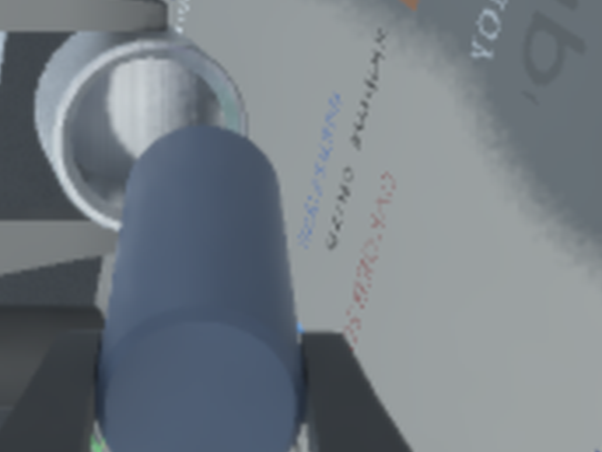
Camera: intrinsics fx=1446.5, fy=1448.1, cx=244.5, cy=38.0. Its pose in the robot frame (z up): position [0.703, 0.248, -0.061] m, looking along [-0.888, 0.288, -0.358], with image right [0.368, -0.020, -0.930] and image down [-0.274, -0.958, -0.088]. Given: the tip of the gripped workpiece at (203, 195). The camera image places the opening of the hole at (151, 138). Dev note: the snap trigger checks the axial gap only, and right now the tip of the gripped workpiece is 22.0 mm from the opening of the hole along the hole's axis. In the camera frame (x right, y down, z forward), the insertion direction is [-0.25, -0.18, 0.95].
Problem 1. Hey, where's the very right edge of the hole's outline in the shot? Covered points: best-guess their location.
(228, 133)
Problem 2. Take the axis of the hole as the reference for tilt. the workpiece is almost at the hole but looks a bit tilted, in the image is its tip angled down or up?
its tip is angled up.
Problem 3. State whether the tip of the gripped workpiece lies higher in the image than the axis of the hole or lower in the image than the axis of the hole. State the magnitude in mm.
lower, 3.8 mm
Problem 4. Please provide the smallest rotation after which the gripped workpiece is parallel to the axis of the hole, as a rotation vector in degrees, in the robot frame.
[5, 11, 6]
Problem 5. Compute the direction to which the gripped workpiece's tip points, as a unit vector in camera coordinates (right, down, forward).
[-0.02, -0.26, 0.97]
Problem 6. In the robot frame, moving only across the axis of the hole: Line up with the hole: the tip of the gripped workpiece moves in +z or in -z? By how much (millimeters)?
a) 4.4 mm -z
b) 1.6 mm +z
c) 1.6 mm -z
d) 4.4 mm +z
d
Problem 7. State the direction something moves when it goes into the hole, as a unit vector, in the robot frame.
[-0.89, 0.45, -0.09]
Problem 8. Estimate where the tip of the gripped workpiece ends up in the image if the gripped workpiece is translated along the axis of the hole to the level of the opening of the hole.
(174, 158)
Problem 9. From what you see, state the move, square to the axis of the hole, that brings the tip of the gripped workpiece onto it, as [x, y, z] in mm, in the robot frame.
[1.1, 3.0, 4.4]
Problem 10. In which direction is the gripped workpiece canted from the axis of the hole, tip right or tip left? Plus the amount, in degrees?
right, 13°
